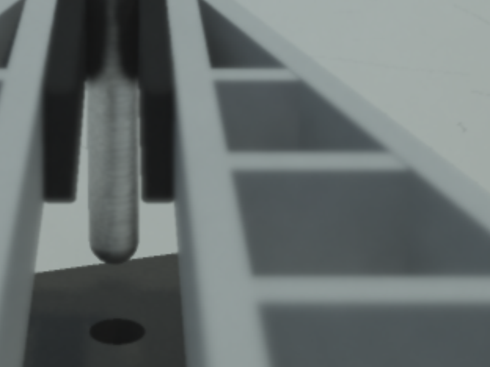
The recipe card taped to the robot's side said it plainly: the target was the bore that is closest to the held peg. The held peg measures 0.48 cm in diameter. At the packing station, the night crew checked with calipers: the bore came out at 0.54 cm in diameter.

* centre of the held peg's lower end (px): (114, 261)
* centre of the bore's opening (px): (117, 331)
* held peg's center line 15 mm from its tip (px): (112, 109)
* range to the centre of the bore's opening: 14.2 cm
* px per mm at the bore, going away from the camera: 4.9
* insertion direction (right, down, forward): [0.00, 0.98, 0.21]
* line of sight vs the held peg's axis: 66°
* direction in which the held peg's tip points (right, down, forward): [0.01, 0.98, 0.21]
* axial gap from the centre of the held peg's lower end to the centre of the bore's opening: 7.1 mm
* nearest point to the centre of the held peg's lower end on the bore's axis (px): (117, 261)
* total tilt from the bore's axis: 0°
